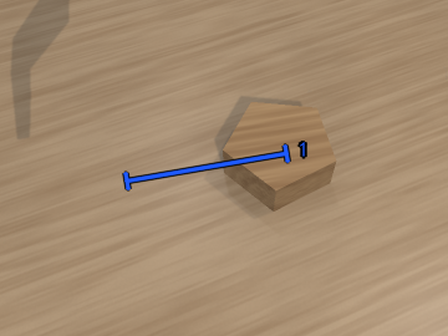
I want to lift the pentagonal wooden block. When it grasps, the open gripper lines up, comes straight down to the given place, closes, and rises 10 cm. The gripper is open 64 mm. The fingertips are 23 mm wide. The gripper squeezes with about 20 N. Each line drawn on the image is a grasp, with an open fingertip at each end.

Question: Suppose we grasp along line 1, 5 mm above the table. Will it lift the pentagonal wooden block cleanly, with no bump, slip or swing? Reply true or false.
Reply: false
